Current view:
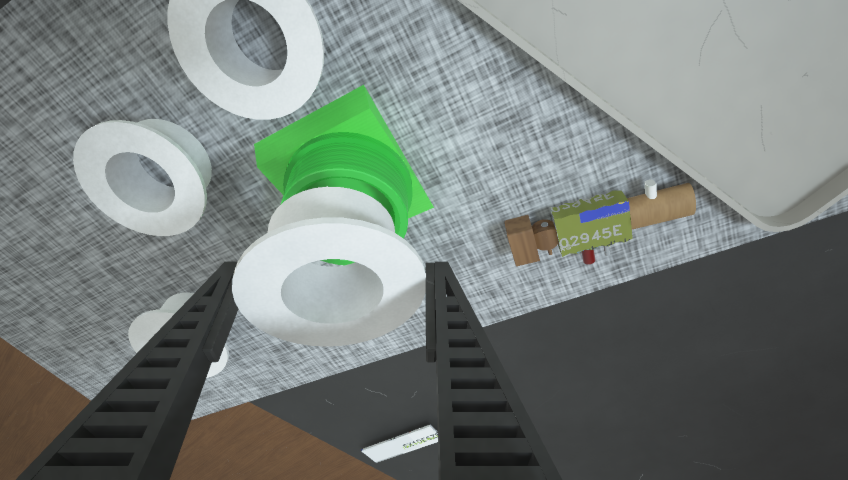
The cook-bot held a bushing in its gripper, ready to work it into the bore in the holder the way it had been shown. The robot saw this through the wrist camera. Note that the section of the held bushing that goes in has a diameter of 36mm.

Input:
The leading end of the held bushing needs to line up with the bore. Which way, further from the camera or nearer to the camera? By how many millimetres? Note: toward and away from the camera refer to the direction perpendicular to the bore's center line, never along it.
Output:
further, 25.0 mm
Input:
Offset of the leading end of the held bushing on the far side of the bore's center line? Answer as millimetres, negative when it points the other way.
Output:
-25.0
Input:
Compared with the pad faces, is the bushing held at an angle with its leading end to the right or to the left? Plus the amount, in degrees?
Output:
left, 8°
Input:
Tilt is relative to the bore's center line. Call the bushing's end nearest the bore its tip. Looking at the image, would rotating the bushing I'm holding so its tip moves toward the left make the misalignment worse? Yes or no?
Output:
Yes
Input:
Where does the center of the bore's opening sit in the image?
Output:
[344, 222]
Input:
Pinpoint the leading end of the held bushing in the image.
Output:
[333, 236]
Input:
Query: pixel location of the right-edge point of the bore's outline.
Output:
[394, 230]
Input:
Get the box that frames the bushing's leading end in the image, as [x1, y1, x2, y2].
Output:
[268, 186, 394, 277]
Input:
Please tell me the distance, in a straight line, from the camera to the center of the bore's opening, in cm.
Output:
17.6 cm
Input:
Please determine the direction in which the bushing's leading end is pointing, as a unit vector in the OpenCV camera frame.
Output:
[-0.14, -0.70, 0.70]
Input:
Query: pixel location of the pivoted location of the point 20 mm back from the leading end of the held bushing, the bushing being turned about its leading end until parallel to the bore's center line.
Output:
[324, 288]
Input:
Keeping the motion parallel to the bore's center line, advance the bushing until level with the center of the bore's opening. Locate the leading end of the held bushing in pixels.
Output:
[344, 167]
